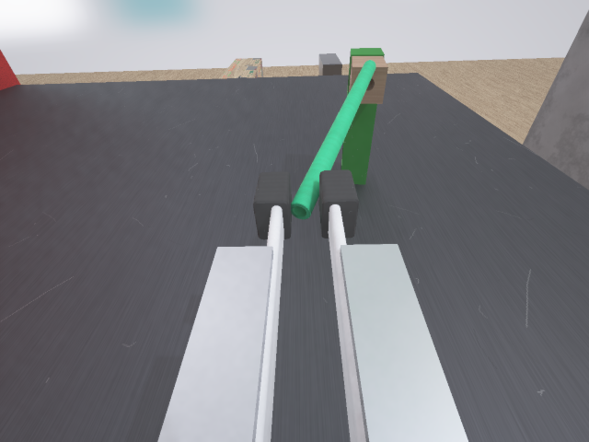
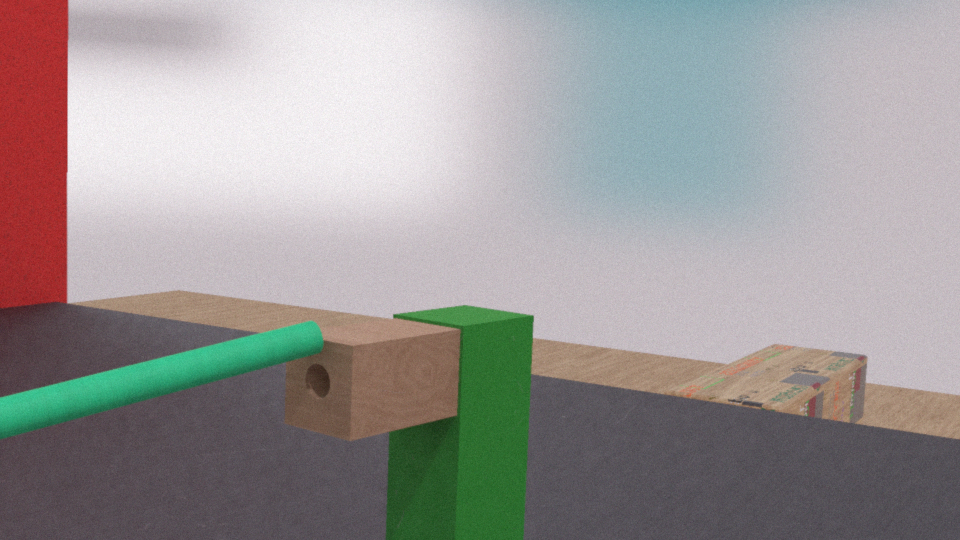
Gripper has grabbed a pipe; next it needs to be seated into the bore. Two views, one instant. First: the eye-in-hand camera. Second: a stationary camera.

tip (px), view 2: (314, 337)

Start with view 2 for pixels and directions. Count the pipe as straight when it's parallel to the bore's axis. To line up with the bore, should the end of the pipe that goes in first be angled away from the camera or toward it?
away

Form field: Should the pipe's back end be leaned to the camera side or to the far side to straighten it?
The back end should be leaned 14° to the camera side.

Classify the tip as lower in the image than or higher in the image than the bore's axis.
higher

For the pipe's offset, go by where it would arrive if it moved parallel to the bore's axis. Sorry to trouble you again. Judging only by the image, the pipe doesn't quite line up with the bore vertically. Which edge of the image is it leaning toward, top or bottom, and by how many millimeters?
Top, 10.0 mm
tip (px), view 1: (369, 66)
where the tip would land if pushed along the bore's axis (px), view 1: (369, 66)
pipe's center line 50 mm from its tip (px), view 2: (97, 393)
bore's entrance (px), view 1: (367, 84)
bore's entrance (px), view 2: (317, 381)
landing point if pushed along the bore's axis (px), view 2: (317, 336)

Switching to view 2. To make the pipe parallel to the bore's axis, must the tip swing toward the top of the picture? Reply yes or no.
no
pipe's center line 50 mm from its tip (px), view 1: (351, 104)
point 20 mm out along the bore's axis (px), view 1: (369, 93)
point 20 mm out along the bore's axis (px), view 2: (248, 393)

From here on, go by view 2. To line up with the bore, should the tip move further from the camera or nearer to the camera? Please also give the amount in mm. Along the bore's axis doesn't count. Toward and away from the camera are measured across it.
further, 2.3 mm

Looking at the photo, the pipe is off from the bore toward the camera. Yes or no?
Yes
